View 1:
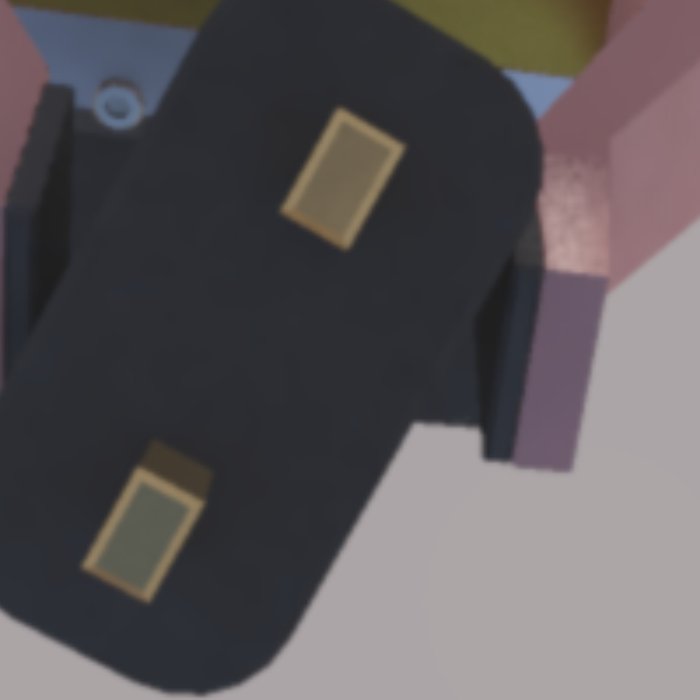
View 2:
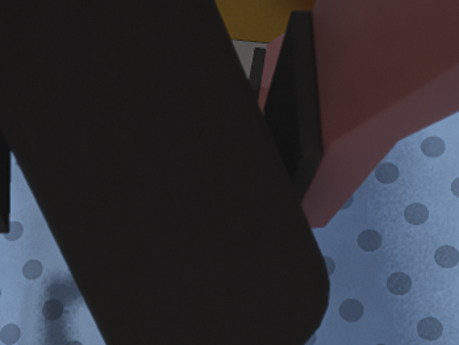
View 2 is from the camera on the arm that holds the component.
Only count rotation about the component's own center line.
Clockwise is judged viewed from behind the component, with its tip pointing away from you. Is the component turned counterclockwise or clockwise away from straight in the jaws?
Counterclockwise
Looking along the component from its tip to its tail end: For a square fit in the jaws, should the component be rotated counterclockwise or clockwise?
Counterclockwise
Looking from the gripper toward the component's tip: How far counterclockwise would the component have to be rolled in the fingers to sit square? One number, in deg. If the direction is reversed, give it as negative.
-24
